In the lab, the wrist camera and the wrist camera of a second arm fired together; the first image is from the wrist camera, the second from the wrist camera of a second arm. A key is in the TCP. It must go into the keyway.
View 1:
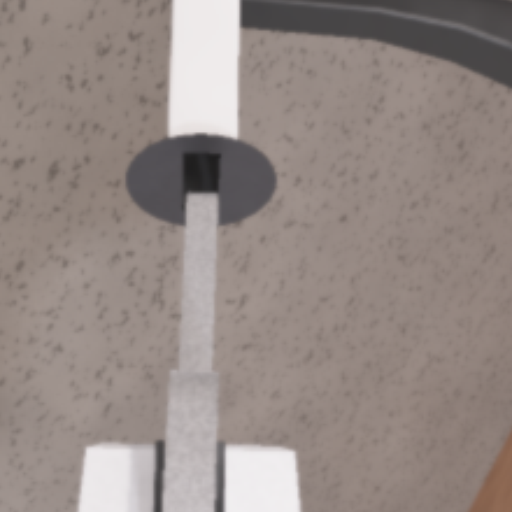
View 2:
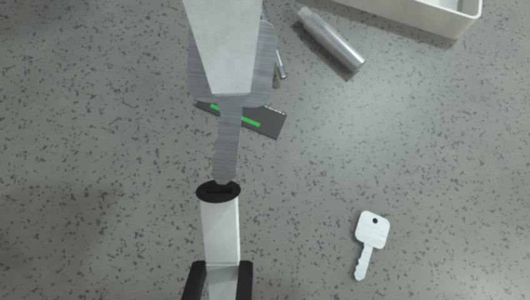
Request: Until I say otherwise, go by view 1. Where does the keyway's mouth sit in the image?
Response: (200, 182)

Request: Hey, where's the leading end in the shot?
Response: (202, 202)

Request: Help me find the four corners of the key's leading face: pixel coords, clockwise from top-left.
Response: (187, 192), (218, 193), (217, 211), (187, 211)

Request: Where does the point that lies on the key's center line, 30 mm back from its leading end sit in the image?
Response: (191, 481)

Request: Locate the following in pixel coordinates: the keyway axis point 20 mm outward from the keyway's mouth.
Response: (196, 372)

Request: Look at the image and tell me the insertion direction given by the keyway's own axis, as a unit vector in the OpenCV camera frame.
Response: [0.03, -0.93, 0.37]

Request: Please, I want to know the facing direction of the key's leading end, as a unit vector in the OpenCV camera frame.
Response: [0.05, -0.88, 0.48]

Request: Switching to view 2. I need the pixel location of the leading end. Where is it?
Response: (221, 182)

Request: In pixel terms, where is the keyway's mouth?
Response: (218, 190)

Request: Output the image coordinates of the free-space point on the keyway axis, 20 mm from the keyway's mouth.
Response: (214, 130)

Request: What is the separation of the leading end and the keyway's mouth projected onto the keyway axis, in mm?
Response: 3.1 mm

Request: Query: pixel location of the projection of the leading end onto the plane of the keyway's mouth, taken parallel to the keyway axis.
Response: (222, 190)

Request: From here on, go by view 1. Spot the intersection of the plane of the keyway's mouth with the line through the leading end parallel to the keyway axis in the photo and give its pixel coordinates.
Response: (203, 173)

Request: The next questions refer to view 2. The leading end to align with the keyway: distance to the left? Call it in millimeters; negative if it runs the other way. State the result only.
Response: 1.2

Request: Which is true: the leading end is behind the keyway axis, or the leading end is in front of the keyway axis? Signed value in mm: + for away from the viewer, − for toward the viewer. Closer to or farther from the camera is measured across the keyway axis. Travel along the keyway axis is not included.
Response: -0.4

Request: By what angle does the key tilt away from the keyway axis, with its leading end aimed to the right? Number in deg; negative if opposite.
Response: -7

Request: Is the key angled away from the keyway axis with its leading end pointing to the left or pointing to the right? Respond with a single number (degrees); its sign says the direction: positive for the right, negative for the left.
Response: -7
